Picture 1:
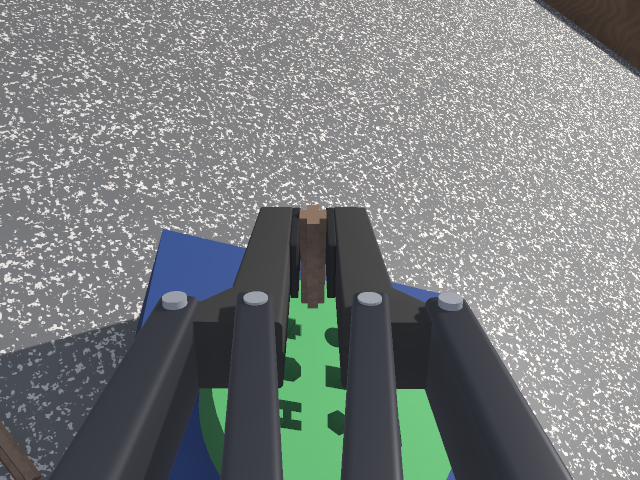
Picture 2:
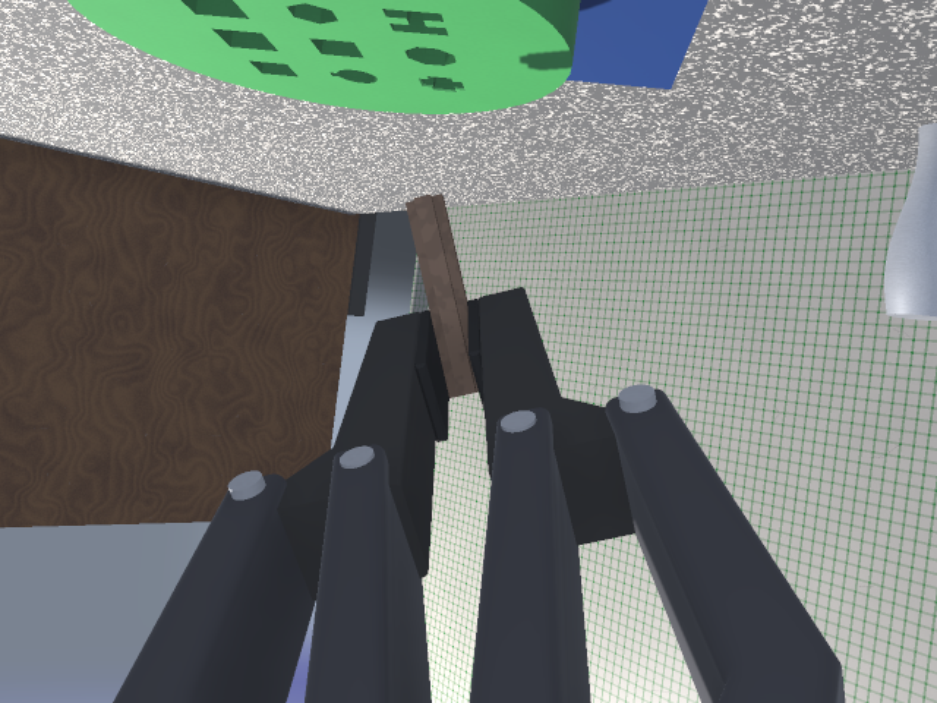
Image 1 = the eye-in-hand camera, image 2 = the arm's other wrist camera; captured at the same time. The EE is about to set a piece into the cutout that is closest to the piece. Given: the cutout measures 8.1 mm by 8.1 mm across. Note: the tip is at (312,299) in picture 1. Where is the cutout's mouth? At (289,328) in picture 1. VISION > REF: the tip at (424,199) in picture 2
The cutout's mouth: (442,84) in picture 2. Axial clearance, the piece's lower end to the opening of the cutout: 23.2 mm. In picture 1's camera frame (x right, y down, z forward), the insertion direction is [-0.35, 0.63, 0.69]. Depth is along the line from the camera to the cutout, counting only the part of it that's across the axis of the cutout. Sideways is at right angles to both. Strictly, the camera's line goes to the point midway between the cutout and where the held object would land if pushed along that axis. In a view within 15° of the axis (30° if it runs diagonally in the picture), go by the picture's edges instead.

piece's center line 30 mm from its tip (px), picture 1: (313,233)
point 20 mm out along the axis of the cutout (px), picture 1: (309,294)
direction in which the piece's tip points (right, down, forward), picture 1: [-0.01, 0.67, 0.74]
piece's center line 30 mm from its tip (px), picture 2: (459,354)
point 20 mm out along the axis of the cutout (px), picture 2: (429,187)
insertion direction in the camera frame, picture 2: [0.12, -0.99, -0.01]
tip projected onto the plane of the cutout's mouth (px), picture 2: (439,77)
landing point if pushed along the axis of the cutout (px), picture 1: (288,338)
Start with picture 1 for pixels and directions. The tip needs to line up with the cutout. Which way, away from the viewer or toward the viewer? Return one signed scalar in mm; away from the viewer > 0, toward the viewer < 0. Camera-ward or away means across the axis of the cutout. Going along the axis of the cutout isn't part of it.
4
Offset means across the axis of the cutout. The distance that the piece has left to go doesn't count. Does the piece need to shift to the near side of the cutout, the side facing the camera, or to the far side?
far
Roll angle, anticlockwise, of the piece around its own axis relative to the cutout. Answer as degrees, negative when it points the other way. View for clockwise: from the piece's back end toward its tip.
-1
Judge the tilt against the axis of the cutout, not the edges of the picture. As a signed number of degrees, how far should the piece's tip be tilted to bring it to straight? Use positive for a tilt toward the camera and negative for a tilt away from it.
+9°
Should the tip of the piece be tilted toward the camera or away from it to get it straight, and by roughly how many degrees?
Toward the camera, 9°
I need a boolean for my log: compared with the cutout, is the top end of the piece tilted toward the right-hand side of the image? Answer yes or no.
no
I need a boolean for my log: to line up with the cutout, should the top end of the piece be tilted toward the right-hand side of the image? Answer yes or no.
yes
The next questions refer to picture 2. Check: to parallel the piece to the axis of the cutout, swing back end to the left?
yes
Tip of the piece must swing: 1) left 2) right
2
